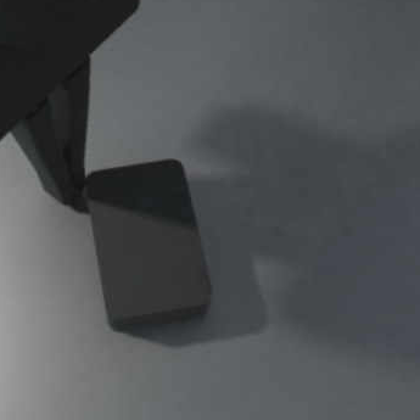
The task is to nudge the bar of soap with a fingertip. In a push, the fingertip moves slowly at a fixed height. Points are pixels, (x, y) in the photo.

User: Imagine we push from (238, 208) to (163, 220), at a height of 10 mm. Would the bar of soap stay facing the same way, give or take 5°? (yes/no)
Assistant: no
